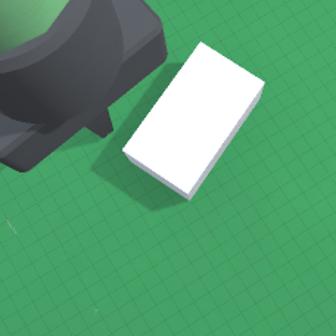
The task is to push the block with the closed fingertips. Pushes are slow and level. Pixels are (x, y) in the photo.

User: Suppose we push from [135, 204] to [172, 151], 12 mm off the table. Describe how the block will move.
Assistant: It slides along with almost no turn.

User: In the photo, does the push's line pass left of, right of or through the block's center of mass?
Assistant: Through it

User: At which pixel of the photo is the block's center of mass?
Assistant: [195, 122]
